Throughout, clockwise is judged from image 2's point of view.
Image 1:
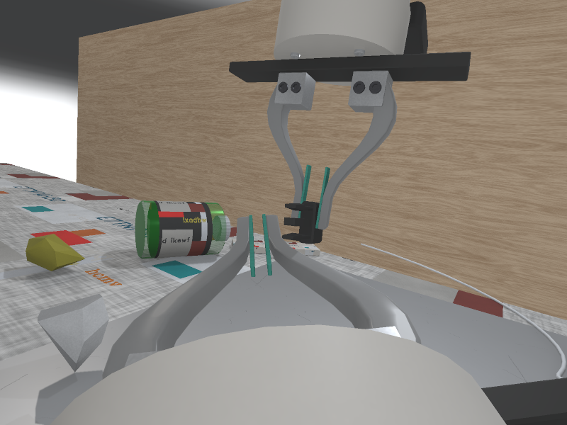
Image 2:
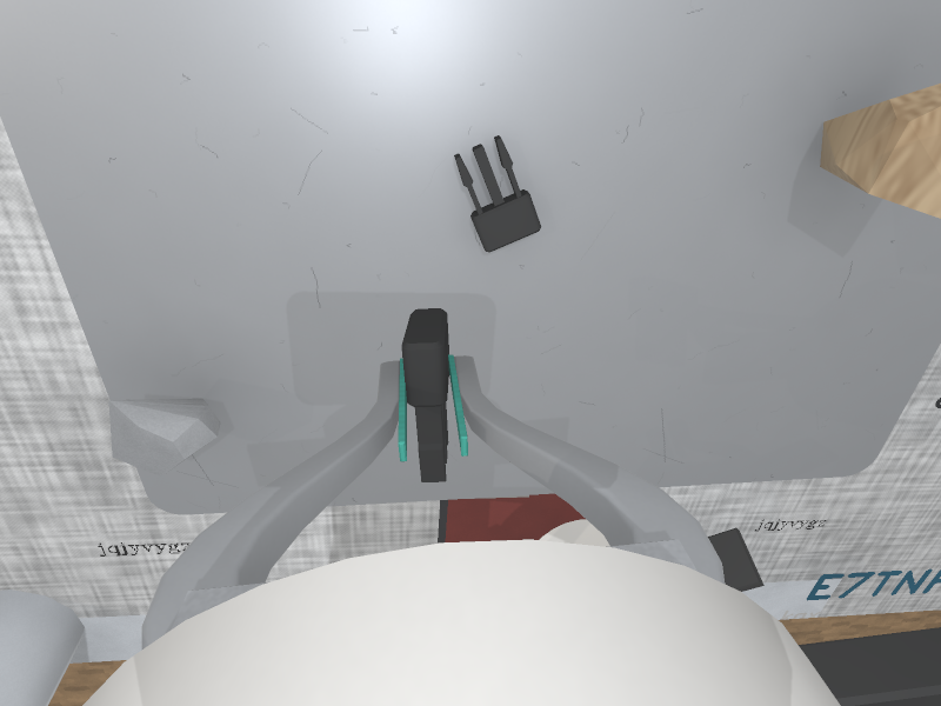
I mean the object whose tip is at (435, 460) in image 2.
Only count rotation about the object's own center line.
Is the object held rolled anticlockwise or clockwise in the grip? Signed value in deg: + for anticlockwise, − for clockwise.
-6

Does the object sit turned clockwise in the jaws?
Yes

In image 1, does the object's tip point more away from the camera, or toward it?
Toward
